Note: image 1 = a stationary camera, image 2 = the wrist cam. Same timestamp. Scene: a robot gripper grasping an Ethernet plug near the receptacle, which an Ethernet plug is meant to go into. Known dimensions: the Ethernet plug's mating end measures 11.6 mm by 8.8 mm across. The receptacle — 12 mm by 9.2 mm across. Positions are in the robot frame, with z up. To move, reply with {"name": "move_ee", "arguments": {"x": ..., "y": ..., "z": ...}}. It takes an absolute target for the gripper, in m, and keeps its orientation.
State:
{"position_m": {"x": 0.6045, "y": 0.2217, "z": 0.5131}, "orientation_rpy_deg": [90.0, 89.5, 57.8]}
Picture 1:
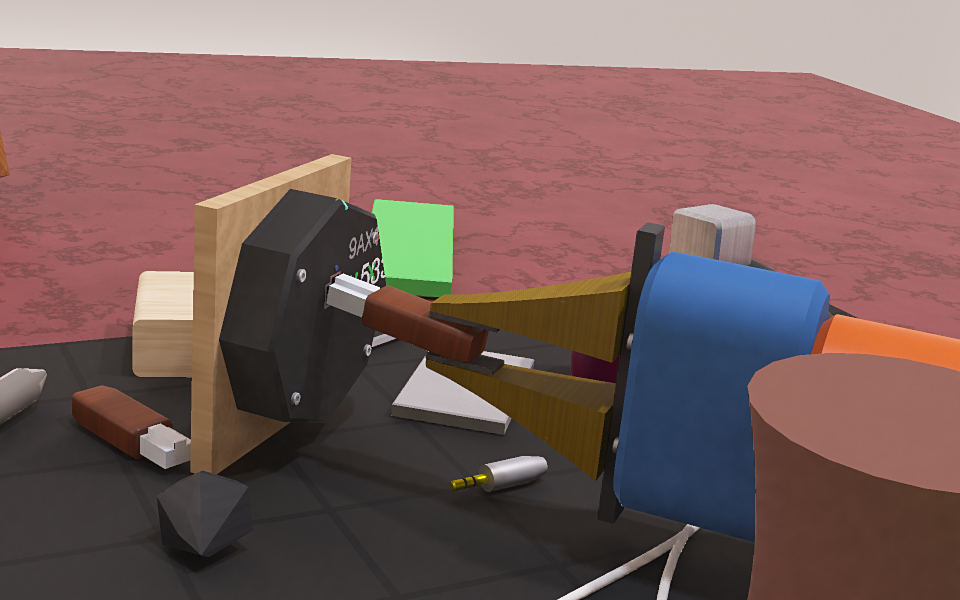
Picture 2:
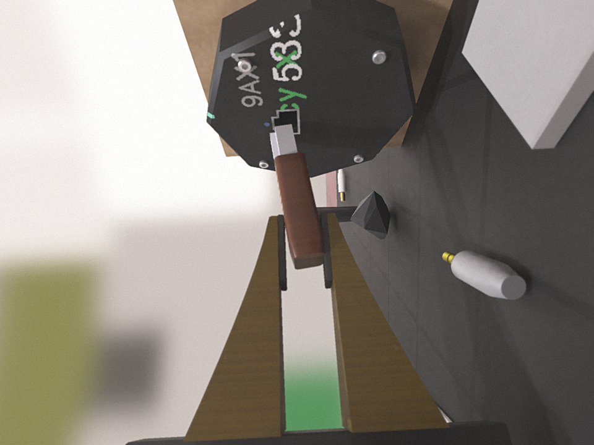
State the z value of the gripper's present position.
0.5131 m
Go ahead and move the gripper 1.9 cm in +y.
{"name": "move_ee", "arguments": {"x": 0.6045, "y": 0.2407, "z": 0.5131}}
